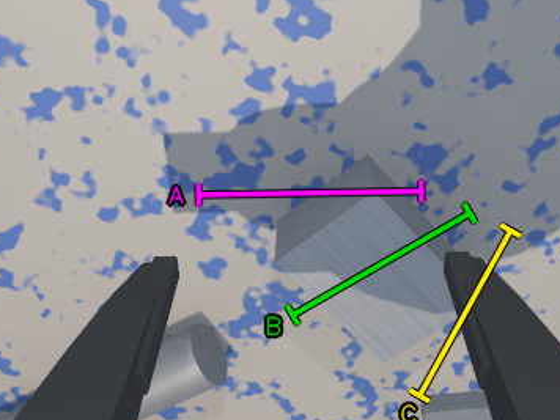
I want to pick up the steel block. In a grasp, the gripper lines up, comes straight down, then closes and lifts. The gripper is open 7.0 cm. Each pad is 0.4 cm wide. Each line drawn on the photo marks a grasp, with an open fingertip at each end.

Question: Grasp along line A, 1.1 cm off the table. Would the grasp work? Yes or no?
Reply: No
